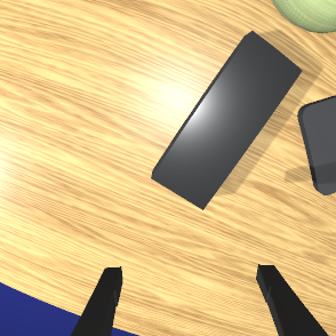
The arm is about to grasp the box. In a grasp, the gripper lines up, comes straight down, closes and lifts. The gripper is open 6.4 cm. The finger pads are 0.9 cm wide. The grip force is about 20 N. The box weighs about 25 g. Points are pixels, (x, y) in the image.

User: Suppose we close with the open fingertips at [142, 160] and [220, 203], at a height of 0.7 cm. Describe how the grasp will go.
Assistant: It's held firmly, and lifts cleanly.
